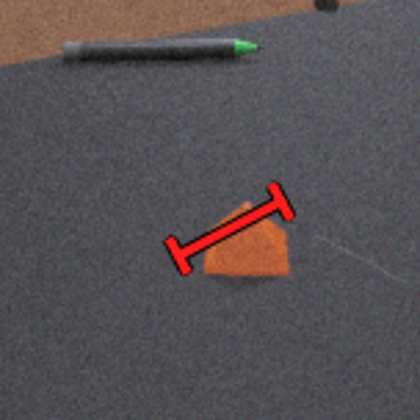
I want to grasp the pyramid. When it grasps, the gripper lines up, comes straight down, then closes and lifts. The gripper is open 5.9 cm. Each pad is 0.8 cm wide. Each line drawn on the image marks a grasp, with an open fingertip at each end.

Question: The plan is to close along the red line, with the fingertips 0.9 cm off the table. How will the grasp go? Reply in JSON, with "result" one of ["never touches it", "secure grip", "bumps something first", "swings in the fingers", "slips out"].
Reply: {"result": "slips out"}
